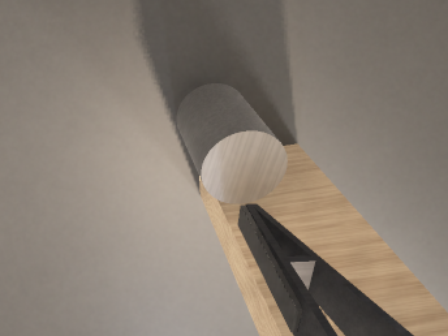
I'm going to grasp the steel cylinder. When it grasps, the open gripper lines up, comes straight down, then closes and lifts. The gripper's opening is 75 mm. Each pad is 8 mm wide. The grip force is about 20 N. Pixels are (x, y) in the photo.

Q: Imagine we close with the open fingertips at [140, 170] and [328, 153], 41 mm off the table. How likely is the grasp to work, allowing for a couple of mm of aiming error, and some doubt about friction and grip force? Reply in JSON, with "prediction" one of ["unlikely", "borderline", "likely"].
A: {"prediction": "likely"}
